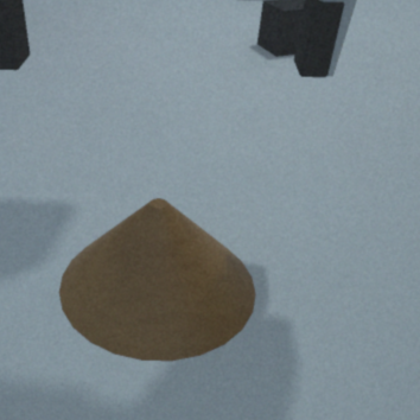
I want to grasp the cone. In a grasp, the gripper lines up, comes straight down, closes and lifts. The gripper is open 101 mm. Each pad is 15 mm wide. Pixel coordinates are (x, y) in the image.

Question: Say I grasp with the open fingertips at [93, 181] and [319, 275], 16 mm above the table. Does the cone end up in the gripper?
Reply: No.
